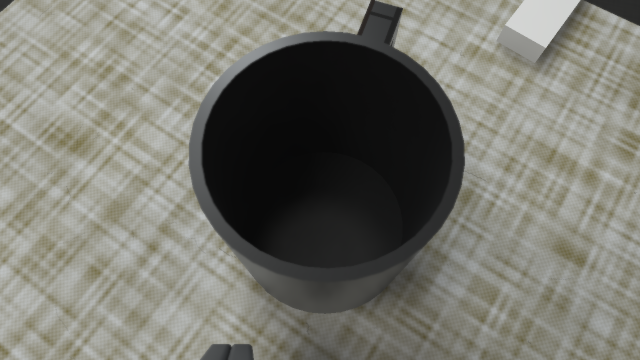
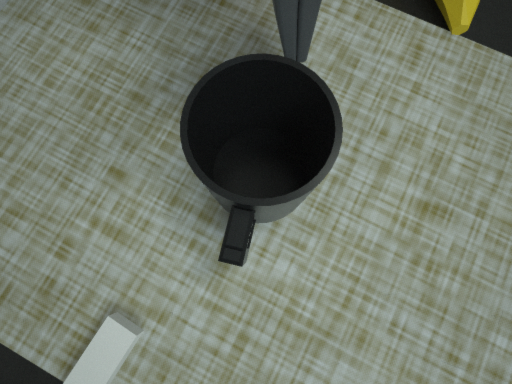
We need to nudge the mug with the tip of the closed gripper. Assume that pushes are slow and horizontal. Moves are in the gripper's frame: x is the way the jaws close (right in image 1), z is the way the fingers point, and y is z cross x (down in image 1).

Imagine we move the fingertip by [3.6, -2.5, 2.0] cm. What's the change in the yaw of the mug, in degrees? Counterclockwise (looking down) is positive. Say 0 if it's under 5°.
19

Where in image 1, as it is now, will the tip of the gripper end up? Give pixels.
[349, 246]
